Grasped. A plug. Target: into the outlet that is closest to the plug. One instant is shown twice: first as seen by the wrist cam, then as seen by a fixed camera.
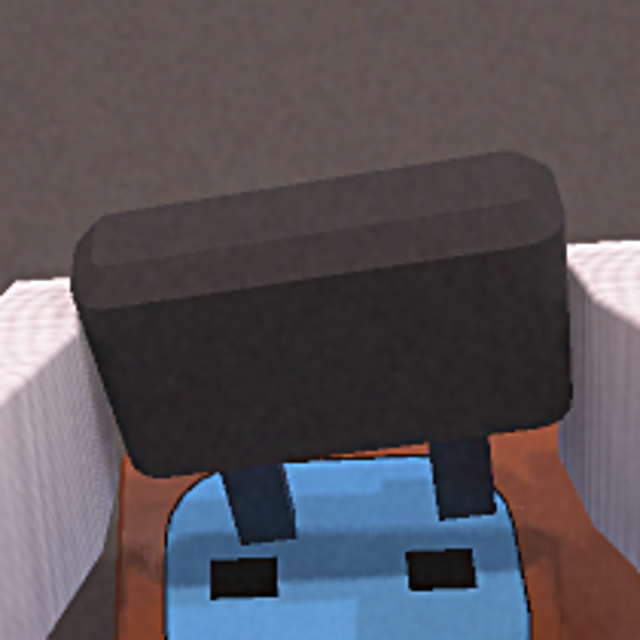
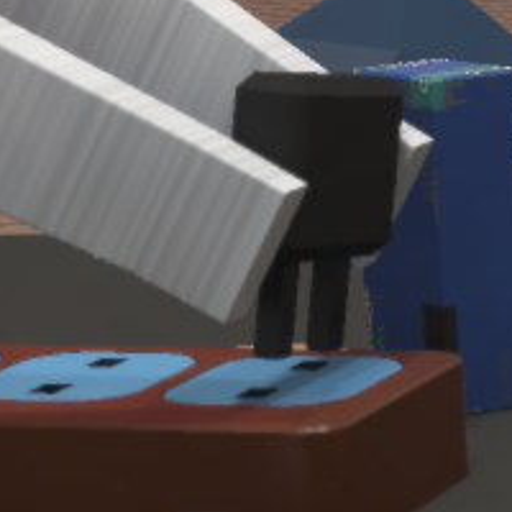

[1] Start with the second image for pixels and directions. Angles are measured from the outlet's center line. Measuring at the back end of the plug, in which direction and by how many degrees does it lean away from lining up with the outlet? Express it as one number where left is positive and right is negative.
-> -9°
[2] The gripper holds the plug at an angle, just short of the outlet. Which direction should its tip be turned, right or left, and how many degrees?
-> Right, 9 degrees
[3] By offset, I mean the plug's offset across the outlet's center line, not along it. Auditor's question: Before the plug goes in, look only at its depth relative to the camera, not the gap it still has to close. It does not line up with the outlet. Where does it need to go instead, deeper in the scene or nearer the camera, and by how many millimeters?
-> Deeper in the scene, 4.3 mm
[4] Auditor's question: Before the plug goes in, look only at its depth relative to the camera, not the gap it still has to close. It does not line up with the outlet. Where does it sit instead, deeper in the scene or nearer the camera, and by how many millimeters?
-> Nearer the camera, 4.3 mm
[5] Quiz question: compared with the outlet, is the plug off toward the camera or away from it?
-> Toward it
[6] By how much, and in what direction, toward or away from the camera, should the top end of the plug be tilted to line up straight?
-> 5° toward the camera
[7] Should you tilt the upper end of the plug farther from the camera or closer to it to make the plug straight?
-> closer
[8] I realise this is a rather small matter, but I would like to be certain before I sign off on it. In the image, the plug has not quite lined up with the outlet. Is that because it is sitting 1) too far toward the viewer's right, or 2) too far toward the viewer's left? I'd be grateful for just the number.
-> 1
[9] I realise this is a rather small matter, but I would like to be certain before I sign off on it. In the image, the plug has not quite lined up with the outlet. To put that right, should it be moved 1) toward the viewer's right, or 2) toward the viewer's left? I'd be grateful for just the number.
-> 2
